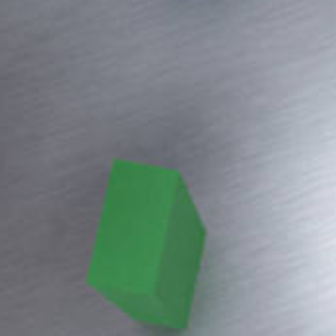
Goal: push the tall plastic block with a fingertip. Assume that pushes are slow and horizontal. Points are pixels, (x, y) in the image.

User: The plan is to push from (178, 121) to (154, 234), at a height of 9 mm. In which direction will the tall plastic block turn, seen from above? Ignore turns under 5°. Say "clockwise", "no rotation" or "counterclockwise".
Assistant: counterclockwise
